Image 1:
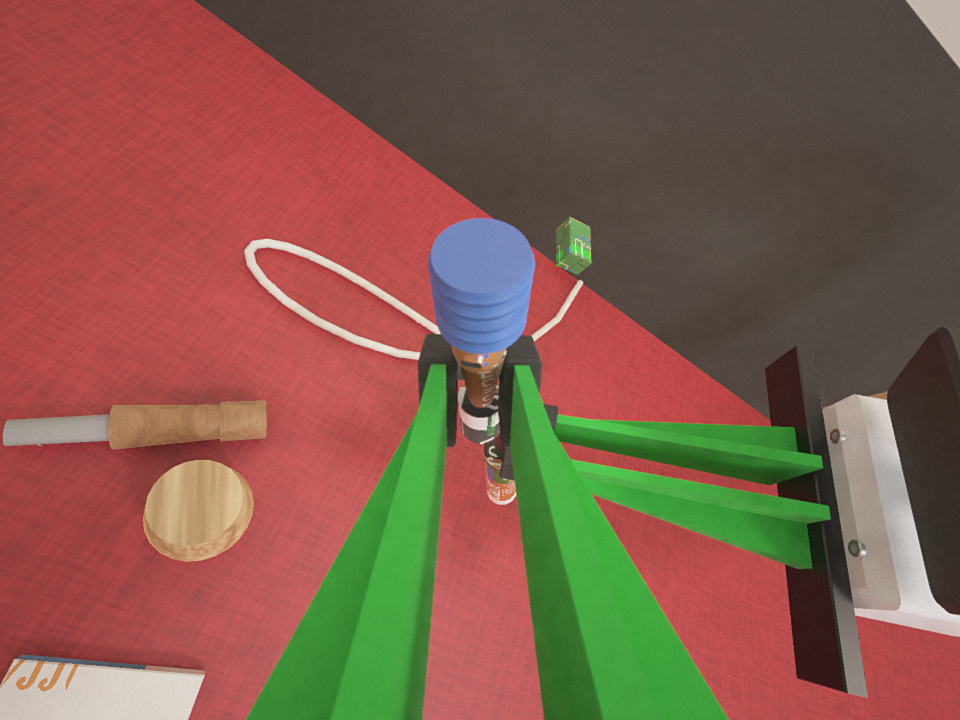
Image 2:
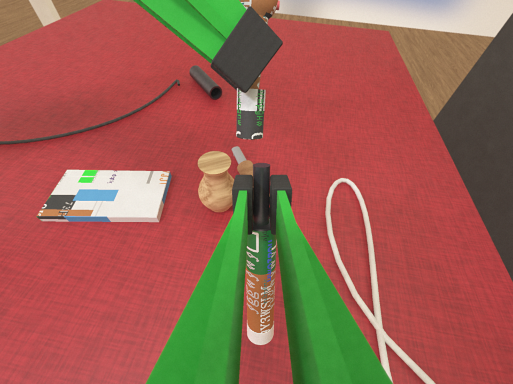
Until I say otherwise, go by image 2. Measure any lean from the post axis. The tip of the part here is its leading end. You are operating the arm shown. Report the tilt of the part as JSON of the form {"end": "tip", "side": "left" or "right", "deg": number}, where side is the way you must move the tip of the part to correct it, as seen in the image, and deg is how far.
{"end": "tip", "side": "right", "deg": 3}

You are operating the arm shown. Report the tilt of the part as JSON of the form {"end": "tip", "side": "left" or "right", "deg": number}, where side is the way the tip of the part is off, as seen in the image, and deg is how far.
{"end": "tip", "side": "left", "deg": 3}

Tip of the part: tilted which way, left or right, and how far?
3° to the left

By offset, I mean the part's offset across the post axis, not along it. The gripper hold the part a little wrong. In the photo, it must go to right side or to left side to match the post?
Right side

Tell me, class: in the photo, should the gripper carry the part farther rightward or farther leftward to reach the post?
It should carry it farther rightward.

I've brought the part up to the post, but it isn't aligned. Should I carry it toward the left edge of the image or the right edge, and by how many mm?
The right edge, 5.3 mm

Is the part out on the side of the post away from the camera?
Yes

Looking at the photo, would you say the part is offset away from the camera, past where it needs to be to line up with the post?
Yes

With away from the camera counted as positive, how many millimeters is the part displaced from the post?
7.0 mm
